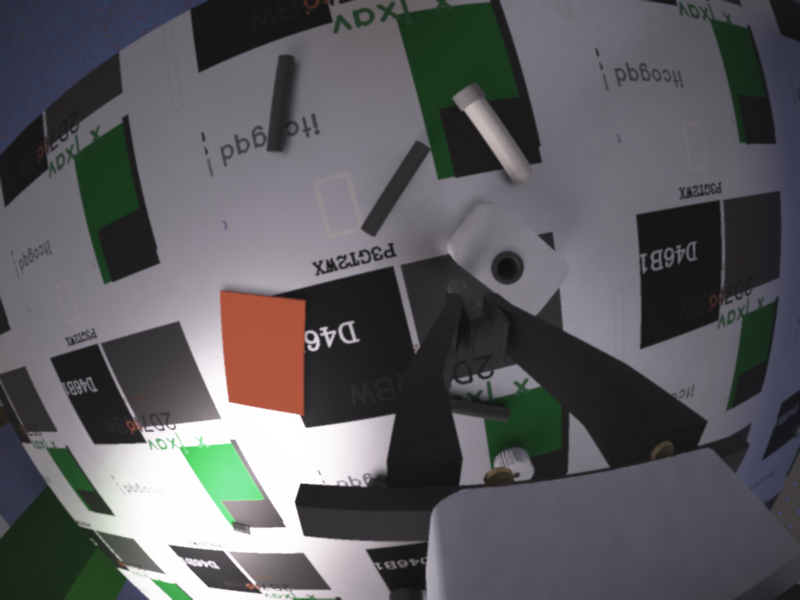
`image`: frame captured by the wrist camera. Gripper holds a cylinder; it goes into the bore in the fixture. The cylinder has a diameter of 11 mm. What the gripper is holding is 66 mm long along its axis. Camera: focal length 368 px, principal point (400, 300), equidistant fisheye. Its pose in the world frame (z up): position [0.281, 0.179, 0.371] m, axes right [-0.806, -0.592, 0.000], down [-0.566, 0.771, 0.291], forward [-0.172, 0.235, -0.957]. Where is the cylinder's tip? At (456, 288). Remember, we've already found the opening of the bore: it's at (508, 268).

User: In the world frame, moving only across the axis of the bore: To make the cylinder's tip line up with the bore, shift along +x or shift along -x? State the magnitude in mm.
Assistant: 18.0 mm -x

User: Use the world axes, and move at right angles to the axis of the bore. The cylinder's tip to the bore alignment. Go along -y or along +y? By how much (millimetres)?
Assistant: 27.8 mm -y

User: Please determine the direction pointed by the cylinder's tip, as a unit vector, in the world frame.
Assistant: [0.00, 0.00, -1.00]

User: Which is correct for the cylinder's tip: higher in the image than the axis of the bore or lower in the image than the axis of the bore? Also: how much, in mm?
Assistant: 11.8 mm lower

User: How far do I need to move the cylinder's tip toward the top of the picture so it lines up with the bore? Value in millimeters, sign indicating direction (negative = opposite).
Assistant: 11.8
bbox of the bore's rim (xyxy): [498, 257, 518, 278]
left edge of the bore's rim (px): (498, 268)
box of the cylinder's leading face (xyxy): [447, 279, 466, 297]
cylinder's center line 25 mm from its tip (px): (463, 300)
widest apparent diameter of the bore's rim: 21 px
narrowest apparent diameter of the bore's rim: 20 px
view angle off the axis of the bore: 20°
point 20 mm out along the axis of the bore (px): (518, 276)
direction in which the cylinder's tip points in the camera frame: [0.00, -0.29, 0.96]
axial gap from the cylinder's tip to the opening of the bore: 2.0 mm
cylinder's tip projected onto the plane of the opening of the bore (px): (456, 287)
